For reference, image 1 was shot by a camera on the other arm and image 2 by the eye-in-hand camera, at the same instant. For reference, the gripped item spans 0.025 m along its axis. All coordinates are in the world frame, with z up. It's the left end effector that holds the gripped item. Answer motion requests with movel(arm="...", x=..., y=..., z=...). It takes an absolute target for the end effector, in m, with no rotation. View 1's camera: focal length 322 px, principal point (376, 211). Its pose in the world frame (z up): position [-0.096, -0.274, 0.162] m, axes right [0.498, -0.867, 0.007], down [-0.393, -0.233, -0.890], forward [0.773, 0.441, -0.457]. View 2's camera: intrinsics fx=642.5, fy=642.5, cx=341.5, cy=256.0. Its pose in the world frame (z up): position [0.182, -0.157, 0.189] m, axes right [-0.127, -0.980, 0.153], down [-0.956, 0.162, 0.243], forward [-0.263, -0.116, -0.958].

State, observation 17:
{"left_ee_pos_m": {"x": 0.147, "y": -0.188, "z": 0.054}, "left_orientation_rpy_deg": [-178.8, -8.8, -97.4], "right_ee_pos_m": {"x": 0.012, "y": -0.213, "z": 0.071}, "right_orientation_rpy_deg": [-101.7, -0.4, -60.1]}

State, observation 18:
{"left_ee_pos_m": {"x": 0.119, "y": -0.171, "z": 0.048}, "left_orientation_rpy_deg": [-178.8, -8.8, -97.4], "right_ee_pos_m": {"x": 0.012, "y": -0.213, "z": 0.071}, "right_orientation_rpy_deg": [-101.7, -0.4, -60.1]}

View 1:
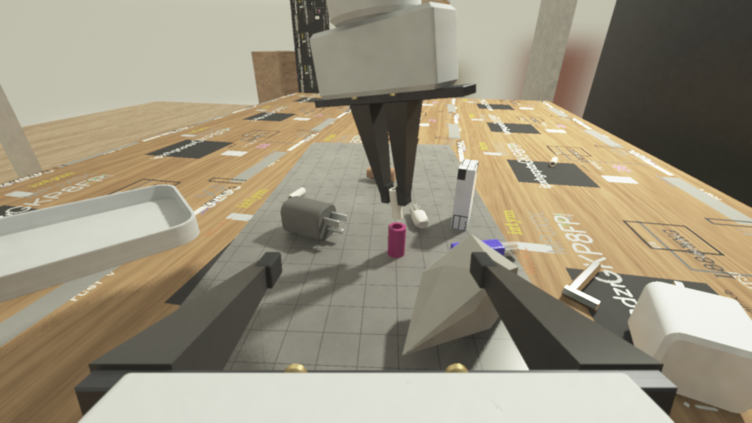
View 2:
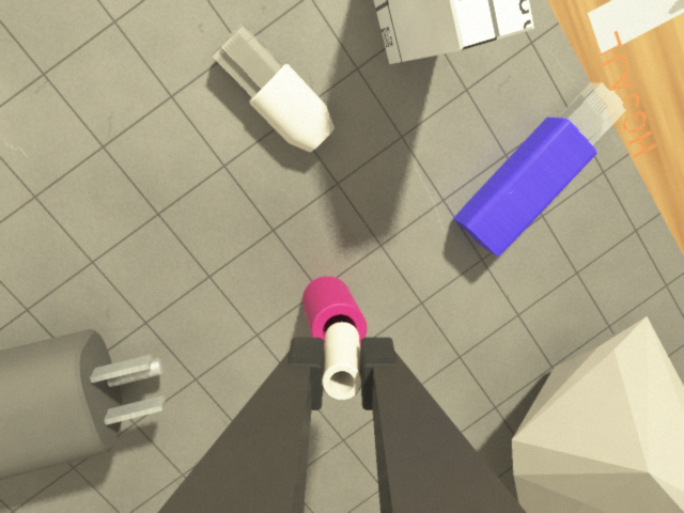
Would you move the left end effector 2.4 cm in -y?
movel(arm="left", x=0.119, y=-0.195, z=0.048)
